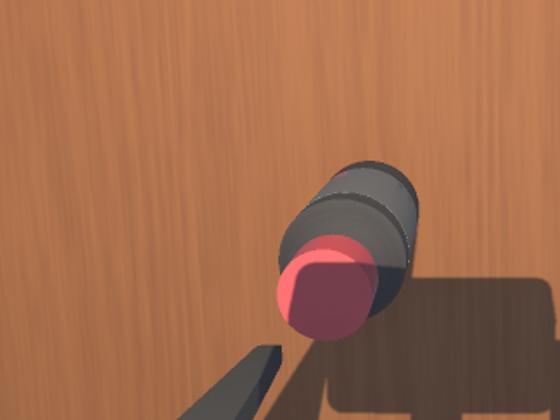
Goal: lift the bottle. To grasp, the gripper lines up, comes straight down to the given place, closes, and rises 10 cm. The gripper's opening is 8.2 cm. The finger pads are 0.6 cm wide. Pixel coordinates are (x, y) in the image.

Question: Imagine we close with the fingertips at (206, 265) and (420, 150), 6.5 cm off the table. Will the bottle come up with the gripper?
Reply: No.
